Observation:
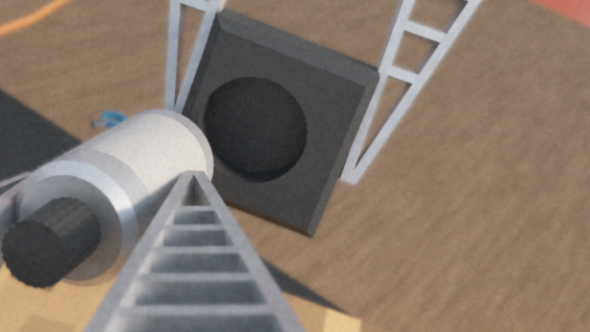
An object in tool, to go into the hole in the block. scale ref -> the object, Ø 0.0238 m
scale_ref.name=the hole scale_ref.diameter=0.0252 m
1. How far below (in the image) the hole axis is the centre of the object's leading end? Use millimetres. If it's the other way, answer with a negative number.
5.8

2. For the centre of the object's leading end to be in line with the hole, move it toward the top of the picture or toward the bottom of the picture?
Up

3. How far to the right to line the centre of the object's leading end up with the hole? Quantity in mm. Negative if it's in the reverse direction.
19.3

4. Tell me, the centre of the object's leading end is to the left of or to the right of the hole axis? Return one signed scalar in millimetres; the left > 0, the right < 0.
19.3

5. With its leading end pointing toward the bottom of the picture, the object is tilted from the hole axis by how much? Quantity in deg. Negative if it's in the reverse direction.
0.2
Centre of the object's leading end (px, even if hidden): [166, 158]
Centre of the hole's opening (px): [252, 131]
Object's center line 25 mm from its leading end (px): [119, 192]
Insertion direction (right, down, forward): [0.06, -0.26, 0.96]
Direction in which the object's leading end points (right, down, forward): [0.22, -0.25, 0.94]
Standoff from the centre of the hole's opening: 3.6 mm
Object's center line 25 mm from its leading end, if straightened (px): [137, 193]
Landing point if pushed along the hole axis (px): [170, 153]
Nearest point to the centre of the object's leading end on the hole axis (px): [250, 135]
